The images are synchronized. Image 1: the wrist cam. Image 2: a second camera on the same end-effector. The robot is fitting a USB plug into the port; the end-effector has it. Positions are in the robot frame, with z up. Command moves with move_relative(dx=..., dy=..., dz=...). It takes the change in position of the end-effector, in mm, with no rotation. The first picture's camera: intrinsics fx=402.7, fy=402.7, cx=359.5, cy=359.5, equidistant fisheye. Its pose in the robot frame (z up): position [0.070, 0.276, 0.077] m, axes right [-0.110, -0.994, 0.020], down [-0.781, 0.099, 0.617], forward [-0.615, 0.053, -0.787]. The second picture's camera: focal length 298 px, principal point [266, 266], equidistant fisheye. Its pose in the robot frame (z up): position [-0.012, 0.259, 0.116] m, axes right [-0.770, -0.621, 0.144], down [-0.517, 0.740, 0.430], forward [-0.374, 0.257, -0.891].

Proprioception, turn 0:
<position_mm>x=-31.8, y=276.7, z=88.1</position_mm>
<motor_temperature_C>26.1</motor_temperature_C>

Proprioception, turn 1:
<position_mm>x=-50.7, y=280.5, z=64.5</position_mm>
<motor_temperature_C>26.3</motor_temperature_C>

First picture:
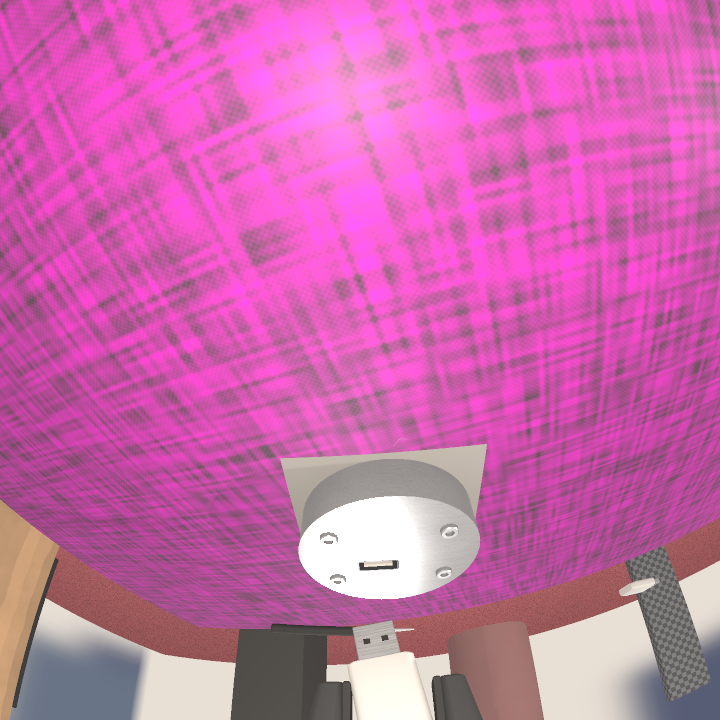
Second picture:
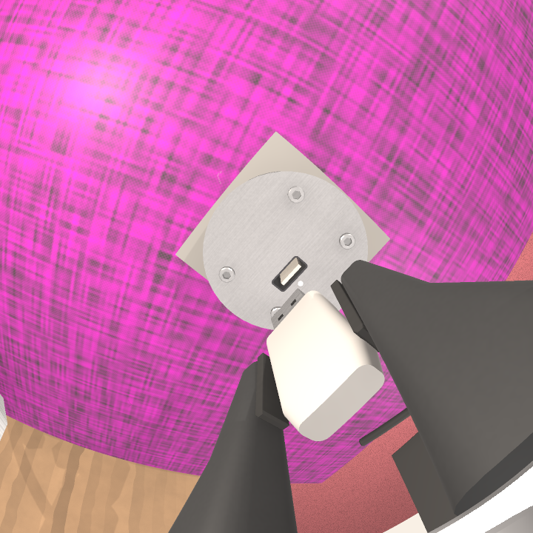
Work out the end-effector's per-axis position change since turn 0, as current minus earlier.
x=-18.9, y=3.8, z=-23.6
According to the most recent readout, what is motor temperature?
26.3 C
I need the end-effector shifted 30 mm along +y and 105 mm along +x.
move_relative(dx=105.0, dy=30.0, dz=0.0)
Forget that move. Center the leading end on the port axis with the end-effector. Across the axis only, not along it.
move_relative(dx=-0.1, dy=-2.5, dz=0.0)
